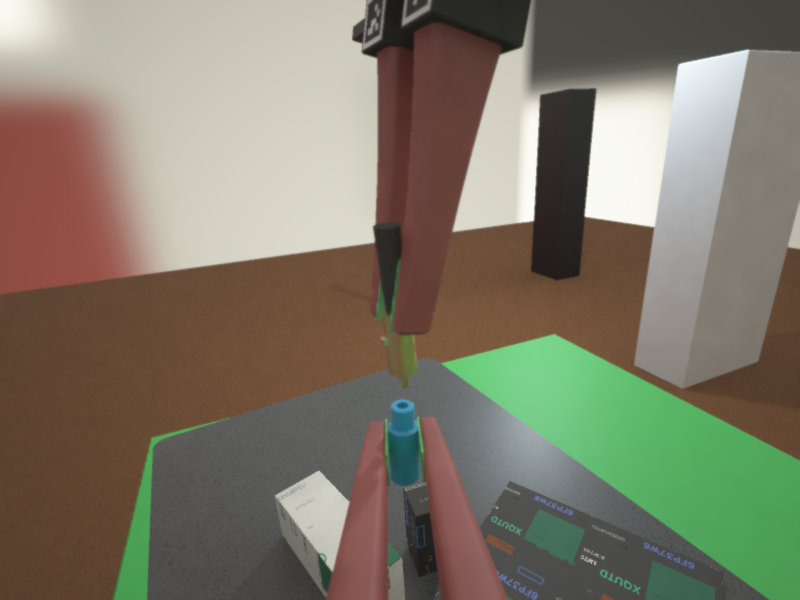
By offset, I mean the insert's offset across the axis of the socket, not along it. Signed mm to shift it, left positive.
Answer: 1.1 mm
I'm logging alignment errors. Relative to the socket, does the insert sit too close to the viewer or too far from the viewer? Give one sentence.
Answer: It sits too far from the viewer.
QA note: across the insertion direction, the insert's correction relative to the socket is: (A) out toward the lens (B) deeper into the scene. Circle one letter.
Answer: A
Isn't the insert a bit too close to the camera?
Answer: No
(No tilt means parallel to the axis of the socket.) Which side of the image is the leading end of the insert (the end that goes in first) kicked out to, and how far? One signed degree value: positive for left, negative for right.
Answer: -4°
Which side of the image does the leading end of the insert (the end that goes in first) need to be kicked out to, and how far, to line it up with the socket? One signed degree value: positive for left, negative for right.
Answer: 4°
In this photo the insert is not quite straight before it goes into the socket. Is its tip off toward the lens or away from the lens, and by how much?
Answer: Away from the lens, 5°
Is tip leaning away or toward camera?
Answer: away
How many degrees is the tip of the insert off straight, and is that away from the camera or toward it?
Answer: 5°, away from the camera
